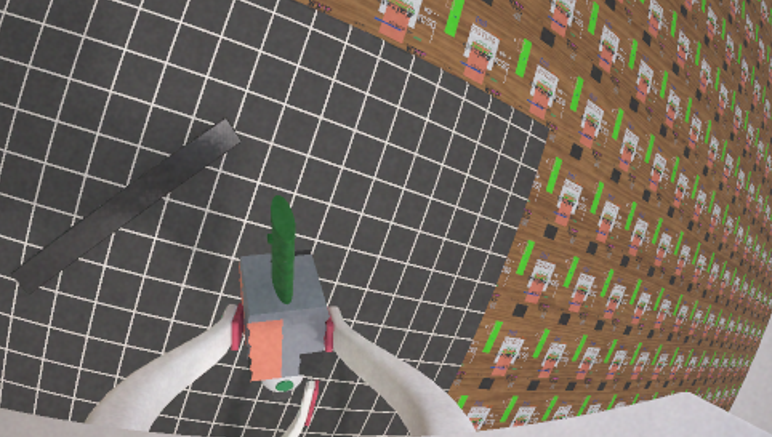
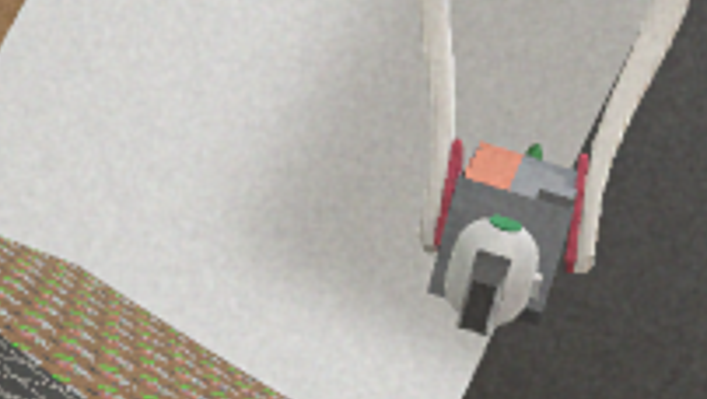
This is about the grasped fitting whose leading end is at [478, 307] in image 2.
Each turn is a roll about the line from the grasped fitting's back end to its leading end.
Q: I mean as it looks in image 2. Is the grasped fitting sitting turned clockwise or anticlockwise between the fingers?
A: Clockwise
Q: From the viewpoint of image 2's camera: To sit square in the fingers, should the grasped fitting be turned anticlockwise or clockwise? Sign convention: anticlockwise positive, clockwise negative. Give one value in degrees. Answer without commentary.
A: 10
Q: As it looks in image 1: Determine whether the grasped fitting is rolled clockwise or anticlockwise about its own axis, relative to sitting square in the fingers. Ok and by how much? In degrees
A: 10 deg anticlockwise
